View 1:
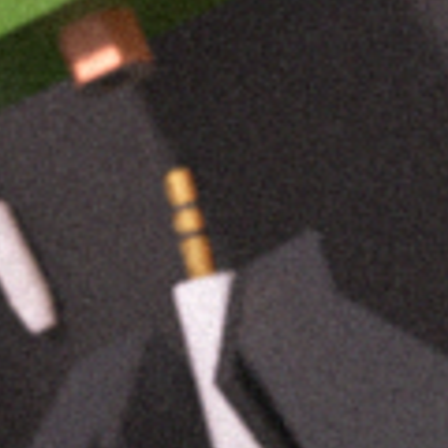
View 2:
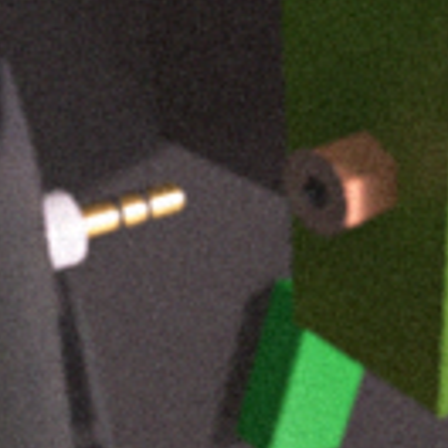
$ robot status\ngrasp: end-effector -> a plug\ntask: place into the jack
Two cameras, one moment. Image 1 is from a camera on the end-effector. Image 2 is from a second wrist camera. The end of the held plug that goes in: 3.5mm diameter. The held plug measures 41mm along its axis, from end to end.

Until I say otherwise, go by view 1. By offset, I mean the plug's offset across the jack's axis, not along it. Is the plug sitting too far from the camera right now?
Yes
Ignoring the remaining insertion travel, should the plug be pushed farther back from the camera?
No.
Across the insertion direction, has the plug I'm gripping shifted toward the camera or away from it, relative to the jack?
It has shifted away from the camera.
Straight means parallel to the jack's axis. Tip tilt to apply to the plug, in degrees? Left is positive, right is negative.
+7.5°
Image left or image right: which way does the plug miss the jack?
Image right
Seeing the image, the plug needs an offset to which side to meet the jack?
The left
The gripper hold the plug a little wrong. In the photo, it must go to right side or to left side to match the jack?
Left side
